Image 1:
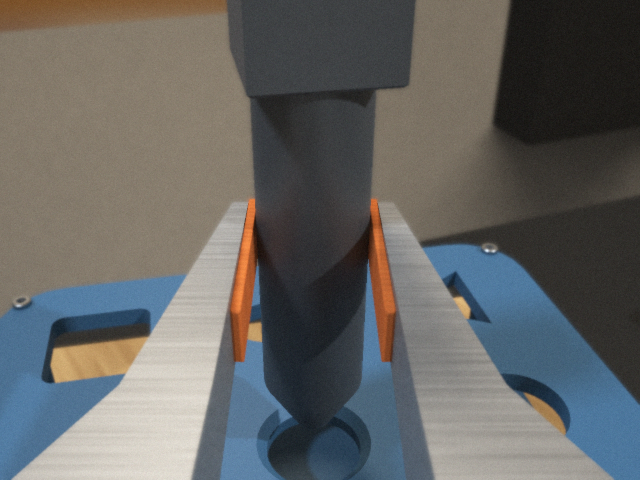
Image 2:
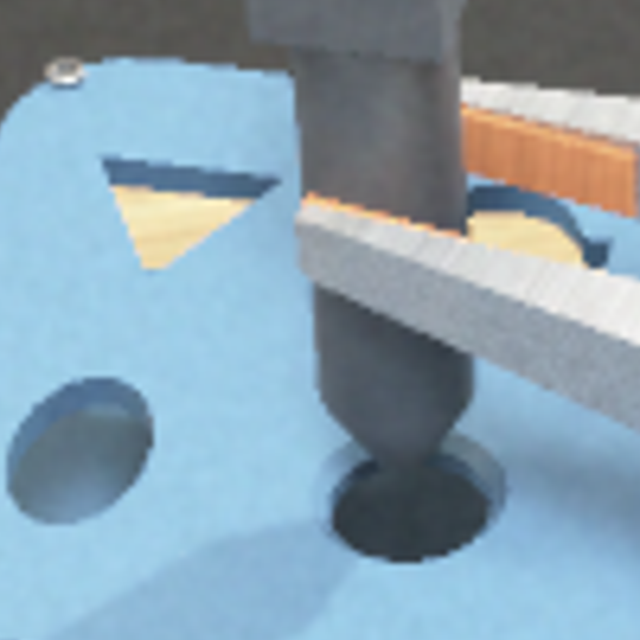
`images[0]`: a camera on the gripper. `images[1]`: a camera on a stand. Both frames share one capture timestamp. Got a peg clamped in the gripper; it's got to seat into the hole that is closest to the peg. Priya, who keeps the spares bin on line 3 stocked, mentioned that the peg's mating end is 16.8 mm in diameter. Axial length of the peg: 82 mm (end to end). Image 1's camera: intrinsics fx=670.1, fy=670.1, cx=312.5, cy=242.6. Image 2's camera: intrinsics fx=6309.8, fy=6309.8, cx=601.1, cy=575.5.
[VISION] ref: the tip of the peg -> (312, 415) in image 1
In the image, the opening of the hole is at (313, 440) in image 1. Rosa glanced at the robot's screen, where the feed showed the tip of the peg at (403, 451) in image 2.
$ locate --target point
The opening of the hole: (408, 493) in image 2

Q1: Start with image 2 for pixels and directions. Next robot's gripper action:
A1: It's lined up and straight, so slide it straight in.
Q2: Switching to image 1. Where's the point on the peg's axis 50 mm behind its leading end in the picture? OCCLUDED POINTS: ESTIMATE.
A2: (312, 161)
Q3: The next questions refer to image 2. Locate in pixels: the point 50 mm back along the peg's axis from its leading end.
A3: (377, 92)
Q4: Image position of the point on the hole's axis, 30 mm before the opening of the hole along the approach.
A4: (393, 284)
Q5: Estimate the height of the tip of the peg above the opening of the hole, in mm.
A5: 6.2 mm
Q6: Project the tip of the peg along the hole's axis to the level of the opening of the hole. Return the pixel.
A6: (406, 493)
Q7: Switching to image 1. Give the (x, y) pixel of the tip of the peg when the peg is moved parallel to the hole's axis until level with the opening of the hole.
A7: (312, 439)
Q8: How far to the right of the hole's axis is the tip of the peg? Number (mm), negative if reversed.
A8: -0.2
